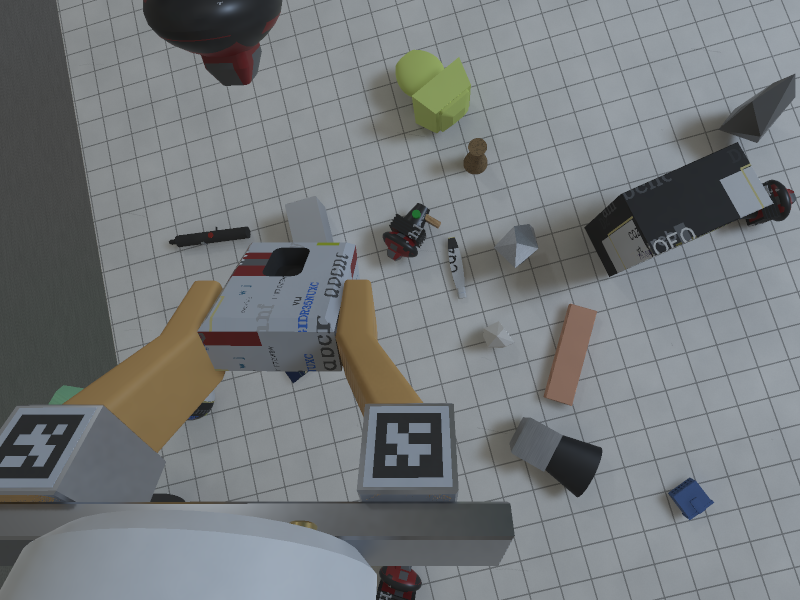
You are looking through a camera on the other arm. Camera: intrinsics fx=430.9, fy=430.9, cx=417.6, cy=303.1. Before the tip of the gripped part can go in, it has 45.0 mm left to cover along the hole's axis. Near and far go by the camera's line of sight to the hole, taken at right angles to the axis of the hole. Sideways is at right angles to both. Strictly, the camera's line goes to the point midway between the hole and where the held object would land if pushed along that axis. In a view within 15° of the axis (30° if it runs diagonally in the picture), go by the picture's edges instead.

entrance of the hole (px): (286, 261)
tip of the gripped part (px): (240, 78)
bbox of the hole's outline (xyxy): [260, 247, 311, 276]
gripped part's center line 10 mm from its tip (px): (223, 24)
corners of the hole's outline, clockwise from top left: (274, 247), (311, 247), (300, 276), (260, 276)
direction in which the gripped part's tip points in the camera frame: [0.04, 0.70, 0.71]
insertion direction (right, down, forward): [0.01, 0.77, 0.64]
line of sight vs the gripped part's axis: 74 deg
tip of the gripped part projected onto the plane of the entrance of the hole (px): (284, 256)
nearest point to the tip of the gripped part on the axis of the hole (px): (242, 81)
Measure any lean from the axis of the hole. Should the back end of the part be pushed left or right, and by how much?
Right, 3°
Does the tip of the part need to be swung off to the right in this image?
No.
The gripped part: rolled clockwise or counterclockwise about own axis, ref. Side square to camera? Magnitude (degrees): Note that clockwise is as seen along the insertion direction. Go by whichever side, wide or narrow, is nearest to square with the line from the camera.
22 deg clockwise
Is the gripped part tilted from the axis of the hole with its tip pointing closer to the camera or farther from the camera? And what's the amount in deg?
5 deg farther
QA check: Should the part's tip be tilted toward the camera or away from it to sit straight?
The tip should be tilted 5° toward the camera.
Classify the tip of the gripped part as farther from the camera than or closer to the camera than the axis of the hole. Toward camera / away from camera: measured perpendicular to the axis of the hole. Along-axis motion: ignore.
farther
